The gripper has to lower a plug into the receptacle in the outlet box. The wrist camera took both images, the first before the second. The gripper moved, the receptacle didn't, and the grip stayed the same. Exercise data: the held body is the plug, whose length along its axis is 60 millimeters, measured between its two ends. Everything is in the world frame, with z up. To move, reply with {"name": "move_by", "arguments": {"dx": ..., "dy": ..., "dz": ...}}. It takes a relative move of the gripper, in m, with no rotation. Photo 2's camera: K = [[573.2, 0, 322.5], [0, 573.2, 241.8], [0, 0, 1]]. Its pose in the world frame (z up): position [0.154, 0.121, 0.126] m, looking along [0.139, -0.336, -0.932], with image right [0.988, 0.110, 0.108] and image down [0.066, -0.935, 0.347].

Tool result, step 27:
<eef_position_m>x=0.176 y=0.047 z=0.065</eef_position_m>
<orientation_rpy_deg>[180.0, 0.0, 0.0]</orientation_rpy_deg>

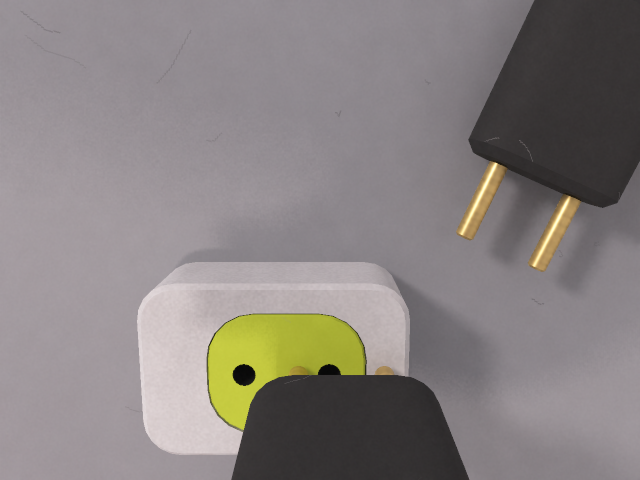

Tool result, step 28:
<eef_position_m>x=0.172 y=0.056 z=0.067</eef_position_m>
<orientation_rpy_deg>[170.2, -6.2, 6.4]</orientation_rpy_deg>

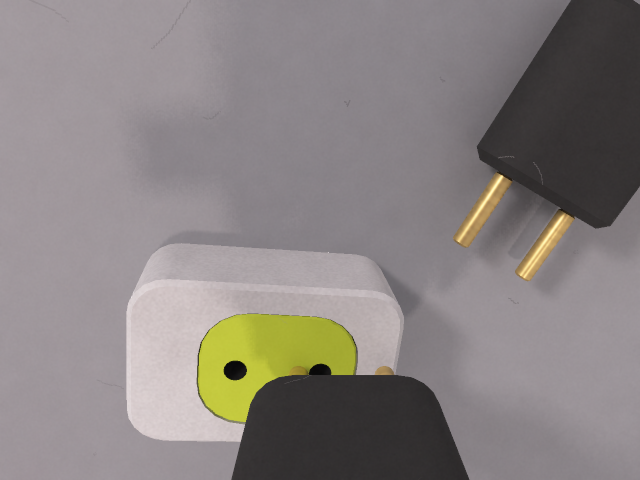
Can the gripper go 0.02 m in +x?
{"name": "move_by", "arguments": {"dx": 0.020, "dy": 0.000, "dz": 0.000}}
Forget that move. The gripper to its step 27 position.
{"name": "move_by", "arguments": {"dx": 0.004, "dy": -0.009, "dz": -0.002}}
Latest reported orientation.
[170.2, -6.2, 6.4]
